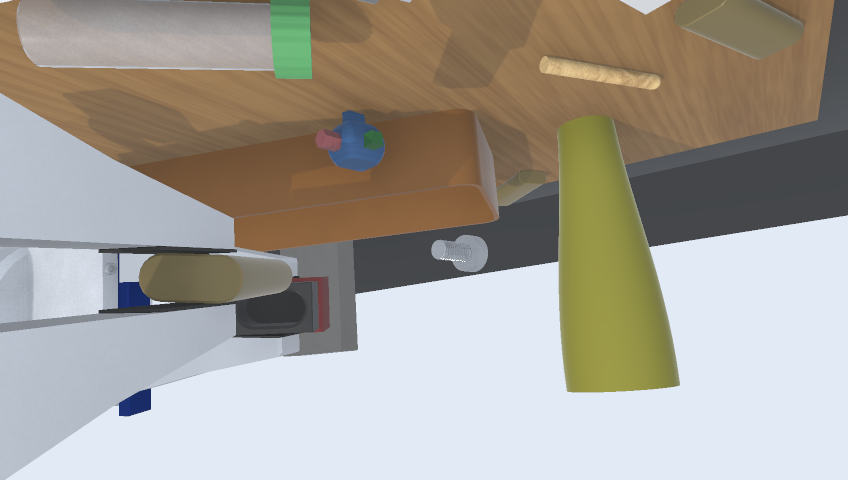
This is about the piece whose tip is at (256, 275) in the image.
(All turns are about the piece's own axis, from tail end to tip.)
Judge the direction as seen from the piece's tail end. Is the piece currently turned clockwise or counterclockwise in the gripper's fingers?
Clockwise
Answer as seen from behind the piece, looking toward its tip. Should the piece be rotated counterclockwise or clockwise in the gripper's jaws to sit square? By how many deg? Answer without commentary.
Counterclockwise, 4 degrees
